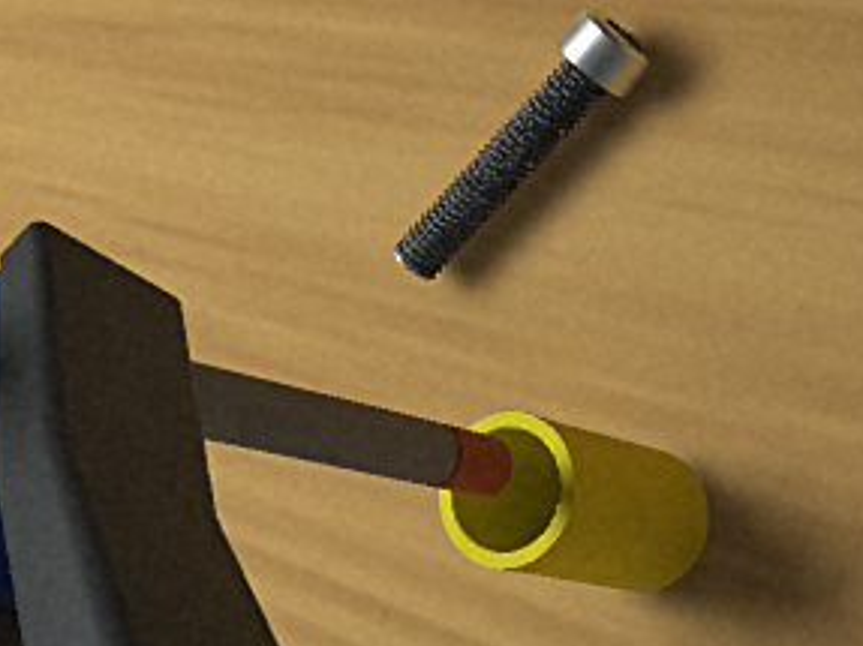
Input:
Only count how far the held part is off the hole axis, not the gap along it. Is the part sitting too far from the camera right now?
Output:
No

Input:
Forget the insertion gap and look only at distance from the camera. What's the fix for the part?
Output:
Move it away from the camera.

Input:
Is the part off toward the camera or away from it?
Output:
toward

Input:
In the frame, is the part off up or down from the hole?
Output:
up
